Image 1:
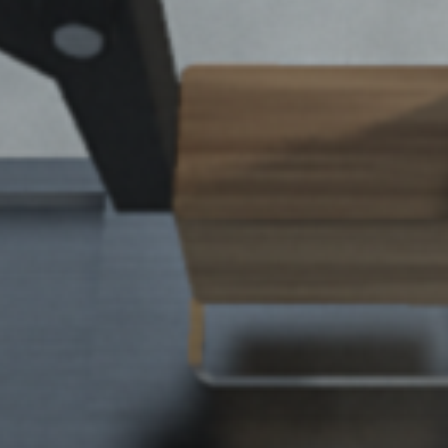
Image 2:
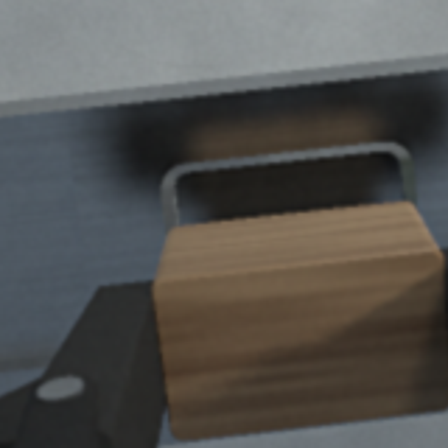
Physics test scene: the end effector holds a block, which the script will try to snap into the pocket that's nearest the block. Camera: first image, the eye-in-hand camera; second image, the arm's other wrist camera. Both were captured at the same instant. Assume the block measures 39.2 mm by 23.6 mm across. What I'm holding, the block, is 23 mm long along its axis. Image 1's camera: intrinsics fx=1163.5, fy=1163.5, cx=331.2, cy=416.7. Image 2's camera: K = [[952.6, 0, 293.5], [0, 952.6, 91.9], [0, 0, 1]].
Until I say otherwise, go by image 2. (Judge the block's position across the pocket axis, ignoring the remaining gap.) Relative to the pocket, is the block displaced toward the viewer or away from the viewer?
Away from the viewer
